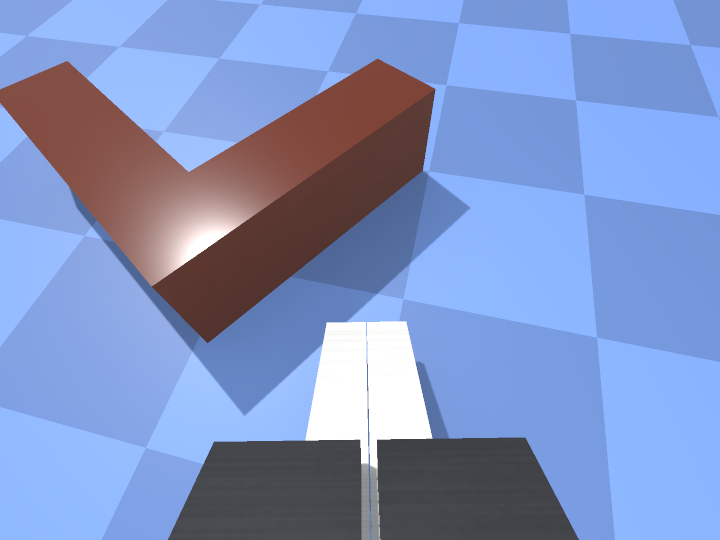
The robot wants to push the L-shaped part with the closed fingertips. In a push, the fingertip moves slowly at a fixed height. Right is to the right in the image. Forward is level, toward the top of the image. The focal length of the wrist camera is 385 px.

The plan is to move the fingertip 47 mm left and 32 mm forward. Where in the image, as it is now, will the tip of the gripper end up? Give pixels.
(206, 239)

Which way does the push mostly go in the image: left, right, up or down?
left

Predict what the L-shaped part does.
It slides, and turns clockwise by about 20° (seen from above).

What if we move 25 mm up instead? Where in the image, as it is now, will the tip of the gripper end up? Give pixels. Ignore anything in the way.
(365, 293)
